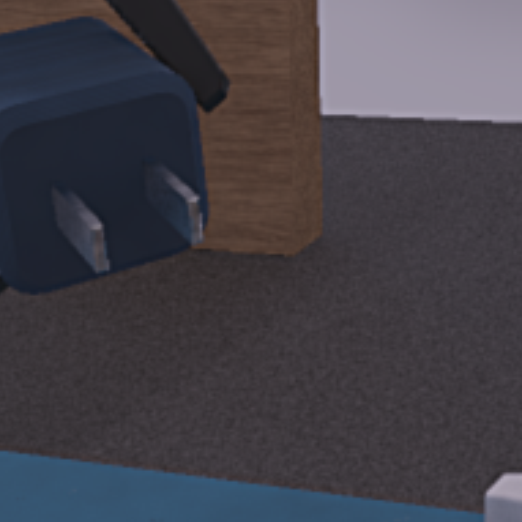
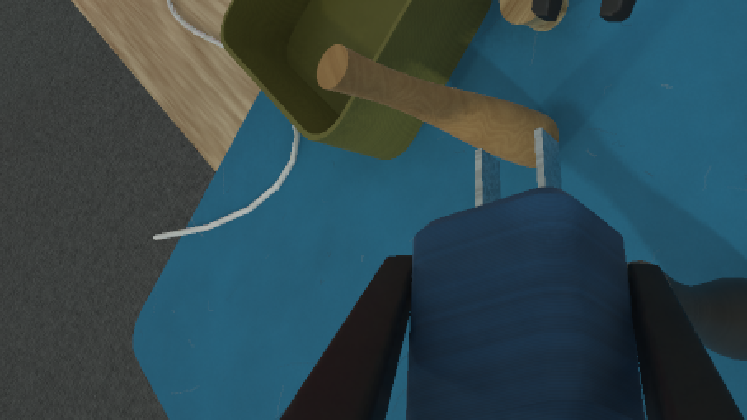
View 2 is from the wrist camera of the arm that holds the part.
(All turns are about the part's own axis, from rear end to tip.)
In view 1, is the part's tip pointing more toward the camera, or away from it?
Toward

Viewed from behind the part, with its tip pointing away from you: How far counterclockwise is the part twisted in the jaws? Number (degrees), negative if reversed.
31
